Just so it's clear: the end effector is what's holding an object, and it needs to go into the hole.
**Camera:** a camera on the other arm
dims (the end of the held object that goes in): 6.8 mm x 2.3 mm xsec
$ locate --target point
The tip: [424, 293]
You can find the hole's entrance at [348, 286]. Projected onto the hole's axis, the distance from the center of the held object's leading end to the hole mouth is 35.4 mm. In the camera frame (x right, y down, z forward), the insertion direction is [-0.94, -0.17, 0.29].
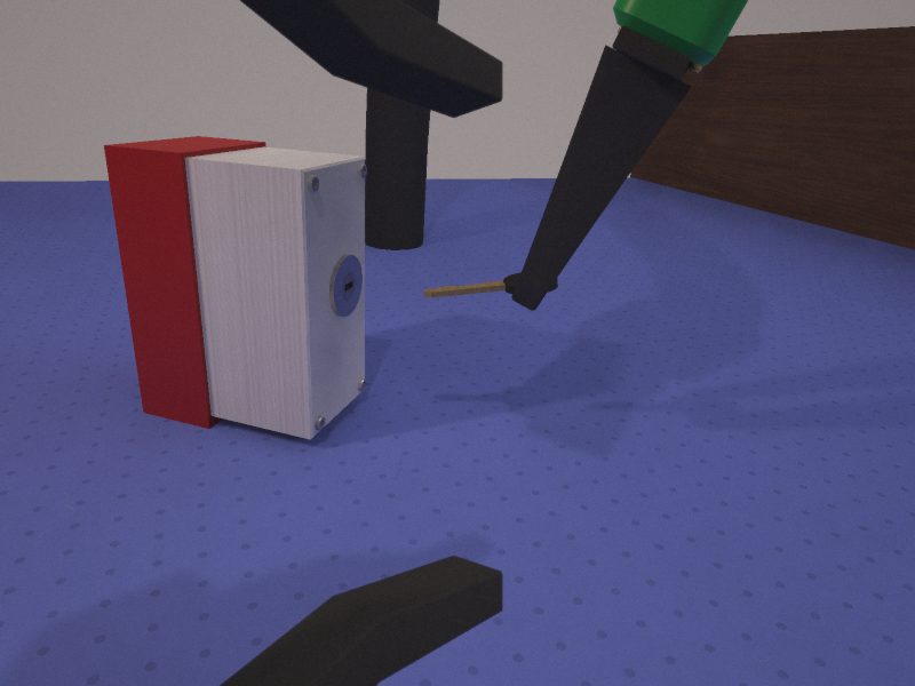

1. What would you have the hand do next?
Tilt the object's back end 15° down in the image and 15° closer to the camera, pivoting on its tip. Move the object 2 mm down in the image and 4 mm farther from the camera. Then slide it straight in.
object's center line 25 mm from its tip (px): [485, 287]
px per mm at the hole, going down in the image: 2.4
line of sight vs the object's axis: 86°
